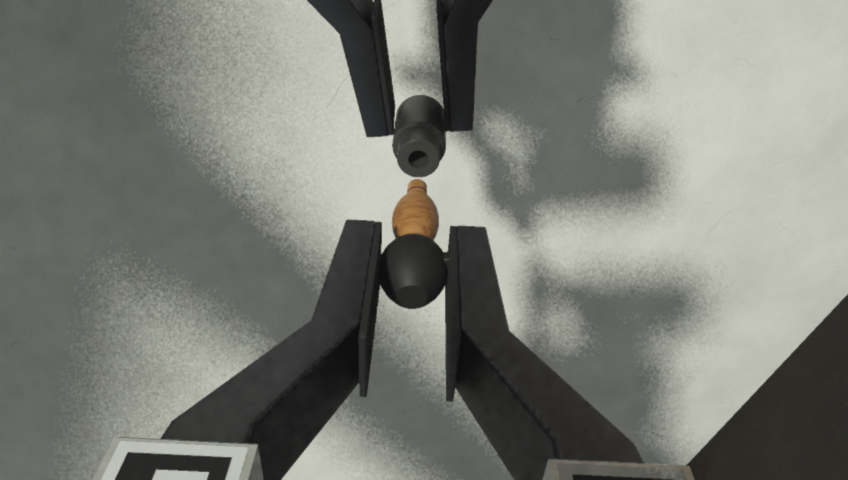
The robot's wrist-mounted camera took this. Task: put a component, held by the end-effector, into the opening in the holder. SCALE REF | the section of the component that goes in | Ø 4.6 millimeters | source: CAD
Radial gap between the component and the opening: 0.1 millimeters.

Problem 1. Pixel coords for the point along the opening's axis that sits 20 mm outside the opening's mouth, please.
(415, 204)
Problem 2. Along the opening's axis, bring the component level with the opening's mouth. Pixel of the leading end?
(418, 170)
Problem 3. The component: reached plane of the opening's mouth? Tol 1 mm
no
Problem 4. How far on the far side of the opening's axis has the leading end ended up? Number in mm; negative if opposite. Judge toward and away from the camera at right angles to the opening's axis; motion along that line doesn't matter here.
3.1
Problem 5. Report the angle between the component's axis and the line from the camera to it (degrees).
31.0 deg
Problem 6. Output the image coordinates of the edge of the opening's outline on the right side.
(428, 160)
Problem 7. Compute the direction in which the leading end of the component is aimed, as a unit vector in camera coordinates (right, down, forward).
[0.02, -0.58, 0.81]
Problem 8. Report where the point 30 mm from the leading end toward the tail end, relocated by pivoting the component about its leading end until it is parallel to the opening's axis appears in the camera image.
(412, 266)
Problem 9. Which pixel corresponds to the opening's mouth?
(418, 159)
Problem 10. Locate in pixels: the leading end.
(417, 187)
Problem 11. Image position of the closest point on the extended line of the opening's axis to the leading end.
(417, 175)
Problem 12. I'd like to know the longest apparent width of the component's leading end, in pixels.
20 px
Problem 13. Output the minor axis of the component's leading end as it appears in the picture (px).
17 px
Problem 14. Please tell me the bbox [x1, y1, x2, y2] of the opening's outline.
[408, 150, 428, 168]
